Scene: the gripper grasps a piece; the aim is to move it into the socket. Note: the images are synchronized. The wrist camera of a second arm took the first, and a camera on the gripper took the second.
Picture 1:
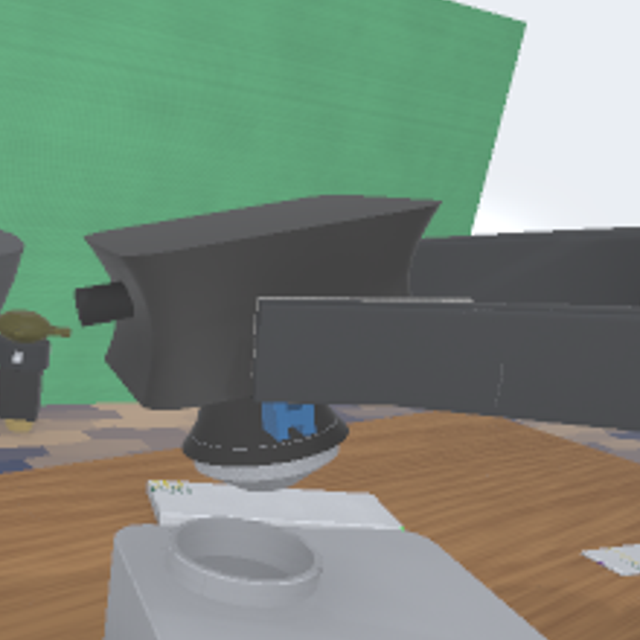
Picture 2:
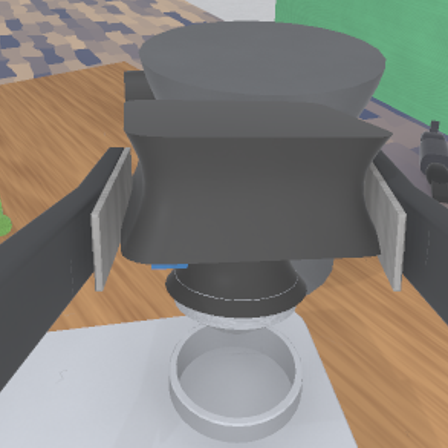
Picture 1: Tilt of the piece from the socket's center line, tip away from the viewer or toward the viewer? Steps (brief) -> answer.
If it were straight, the piece would be seen about 71° from end-on
It's seen about 69° from end-on
Its top leans 71 - 69 = 2° toward the viewer, so its tip points away from the viewer
Final answer: away

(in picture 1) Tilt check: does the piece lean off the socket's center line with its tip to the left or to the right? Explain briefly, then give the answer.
Tip at (267, 480)
50 mm back along its center line: (245, 234)
If it were straight, that would be at (313, 234)
The difference has a component of 66.7 px to the left
At about 5.22 px/mm, that's 66.7 / 5.22 = 12.8 mm
Its top leans asin(12.8 / 50) = 15° that way, so its tip points to the right
Final answer: right

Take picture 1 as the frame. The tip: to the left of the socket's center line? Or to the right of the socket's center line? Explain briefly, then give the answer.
Tip at (267, 480), socket at (245, 547)
Gap along the axis ≈ 16.8 mm
Pushed straight in, it lands at (255, 549)
Its miss has a component of 10.3 px to the right
Scale that way ≈ 4.4 px/mm
Offset = 10.3 / 4.4 = 2.3 mm
Final answer: right

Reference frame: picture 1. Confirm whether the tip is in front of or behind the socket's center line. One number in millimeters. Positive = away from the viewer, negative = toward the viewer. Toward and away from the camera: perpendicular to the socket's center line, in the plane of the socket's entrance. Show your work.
Picture 1: tip at (267, 480), socket at (245, 547)
Picture 2: tip at (234, 320), socket at (235, 364)
Let g be the gap along the axis, d the offset away from picture 1's camera, and s the offset to the right in picture 1
s ≈ 2.3 mm
In picture 1 it looks 15.2 mm out along the axis: 0.92 g + 0.4 d = 15.2
In picture 2 it looks -0.7 mm across the axis (right is positive): 0.99 d - 0.16 s = -0.7
Solving: g = 16.7 mm, d = -0.3 mm
Final answer: -0.3
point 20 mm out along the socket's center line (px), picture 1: (260, 463)
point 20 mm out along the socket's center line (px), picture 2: (238, 303)
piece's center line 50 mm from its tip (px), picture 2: (242, 125)
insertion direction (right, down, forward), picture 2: [-0.03, 0.94, 0.33]
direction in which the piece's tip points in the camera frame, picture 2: [-0.04, 1.00, 0.07]
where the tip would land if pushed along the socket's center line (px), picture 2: (232, 371)

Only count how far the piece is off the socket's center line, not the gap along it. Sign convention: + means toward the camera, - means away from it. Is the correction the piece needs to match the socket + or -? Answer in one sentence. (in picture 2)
The correction is -.

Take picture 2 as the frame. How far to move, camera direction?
2.2 mm away from the camera.

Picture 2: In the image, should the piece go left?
No
